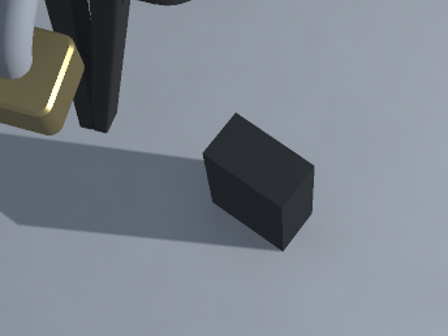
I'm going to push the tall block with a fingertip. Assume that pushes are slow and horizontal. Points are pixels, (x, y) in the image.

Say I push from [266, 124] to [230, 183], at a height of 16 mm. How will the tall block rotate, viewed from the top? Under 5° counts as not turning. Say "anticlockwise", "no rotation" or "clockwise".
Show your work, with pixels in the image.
In the image, it goes mostly down.
The center of mass is at [260, 185]. Projected to the push's height, it's at [261, 199].
The push's line passes left of the center of mass.
Pushing down, left of the center of mass, turns it counterclockwise.
Answer: anticlockwise
